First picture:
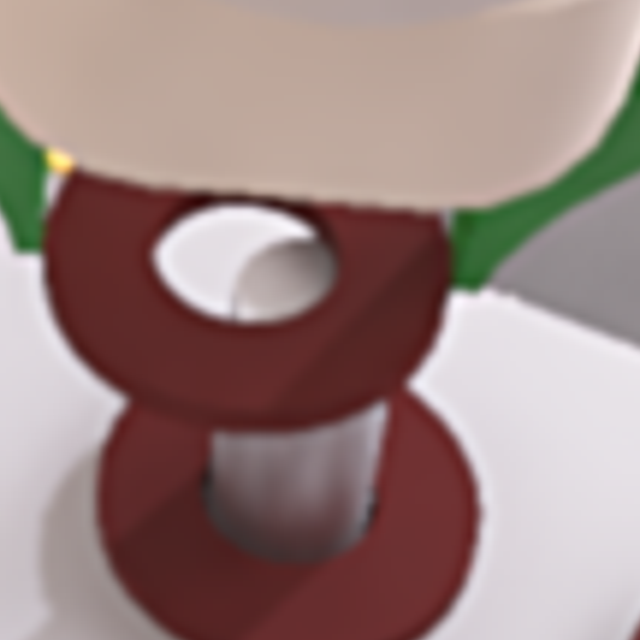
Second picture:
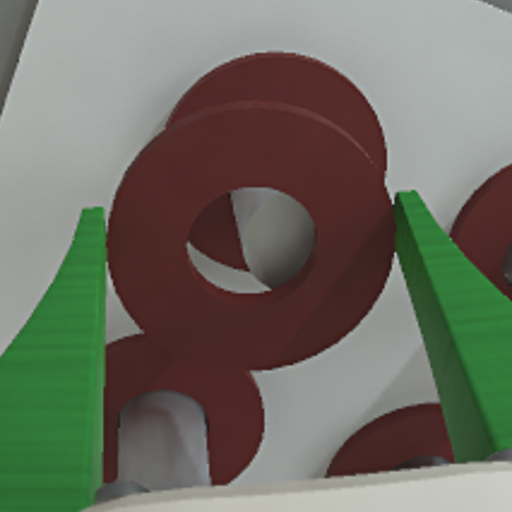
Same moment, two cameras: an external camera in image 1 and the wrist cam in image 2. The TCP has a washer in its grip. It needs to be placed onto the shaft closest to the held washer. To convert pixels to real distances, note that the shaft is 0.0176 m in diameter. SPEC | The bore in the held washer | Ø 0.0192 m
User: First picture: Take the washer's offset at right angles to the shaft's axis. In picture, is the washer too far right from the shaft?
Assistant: No

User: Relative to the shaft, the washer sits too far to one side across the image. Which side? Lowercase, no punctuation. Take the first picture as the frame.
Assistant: left

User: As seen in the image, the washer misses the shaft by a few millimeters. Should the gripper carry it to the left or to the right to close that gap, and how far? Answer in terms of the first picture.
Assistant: To the right, 7.8 mm

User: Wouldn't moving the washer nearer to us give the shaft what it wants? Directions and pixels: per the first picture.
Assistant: Yes
